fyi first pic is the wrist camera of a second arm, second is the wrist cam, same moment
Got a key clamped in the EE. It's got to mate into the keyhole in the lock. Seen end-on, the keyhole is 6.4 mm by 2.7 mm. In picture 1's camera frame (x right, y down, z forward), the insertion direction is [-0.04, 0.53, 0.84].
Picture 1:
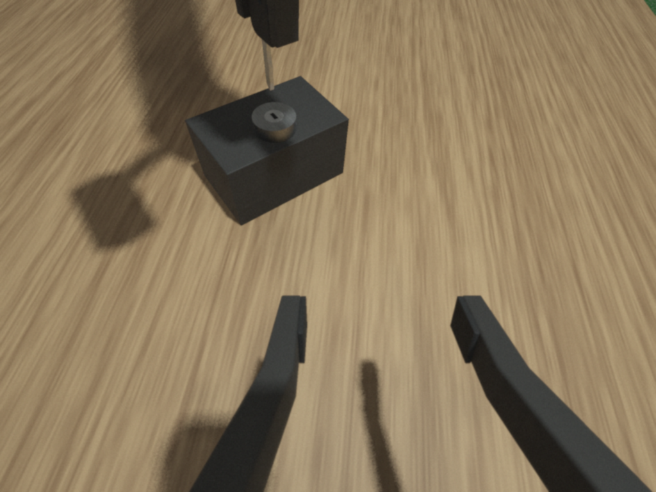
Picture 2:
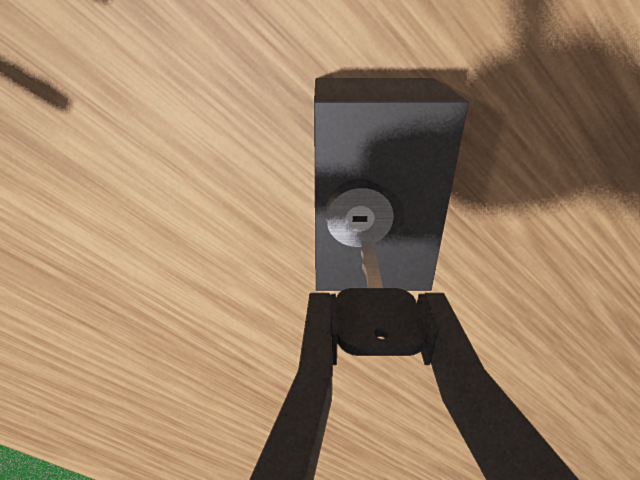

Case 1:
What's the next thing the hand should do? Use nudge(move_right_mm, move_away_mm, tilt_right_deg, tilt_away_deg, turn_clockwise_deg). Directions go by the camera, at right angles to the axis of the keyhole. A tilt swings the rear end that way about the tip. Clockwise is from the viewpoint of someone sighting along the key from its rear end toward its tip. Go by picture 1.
nudge(-0.1, -0.1, 0, 0, 0)

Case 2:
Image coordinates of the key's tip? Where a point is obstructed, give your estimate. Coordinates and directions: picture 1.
[271, 89]

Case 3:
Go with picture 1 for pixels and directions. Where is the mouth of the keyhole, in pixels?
[274, 116]

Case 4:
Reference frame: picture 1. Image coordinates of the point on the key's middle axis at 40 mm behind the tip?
[264, 16]

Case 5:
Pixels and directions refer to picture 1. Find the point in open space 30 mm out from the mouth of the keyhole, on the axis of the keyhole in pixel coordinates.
[269, 71]

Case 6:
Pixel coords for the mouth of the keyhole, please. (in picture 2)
[359, 219]

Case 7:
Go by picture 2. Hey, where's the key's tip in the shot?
[364, 243]

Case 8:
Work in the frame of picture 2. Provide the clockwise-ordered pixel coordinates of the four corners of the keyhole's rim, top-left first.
[352, 216], [367, 216], [367, 221], [352, 221]

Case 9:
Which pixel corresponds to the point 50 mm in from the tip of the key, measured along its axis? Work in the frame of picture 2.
[382, 343]

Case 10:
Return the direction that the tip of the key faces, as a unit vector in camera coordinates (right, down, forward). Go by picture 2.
[0.00, -0.53, 0.85]

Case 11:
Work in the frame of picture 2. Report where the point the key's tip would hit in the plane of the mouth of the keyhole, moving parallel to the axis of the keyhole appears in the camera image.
[359, 219]

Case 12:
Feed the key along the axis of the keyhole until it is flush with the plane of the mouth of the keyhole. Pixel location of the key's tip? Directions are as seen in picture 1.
[274, 116]

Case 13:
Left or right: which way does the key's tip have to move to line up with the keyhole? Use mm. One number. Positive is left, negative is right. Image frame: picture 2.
0.0
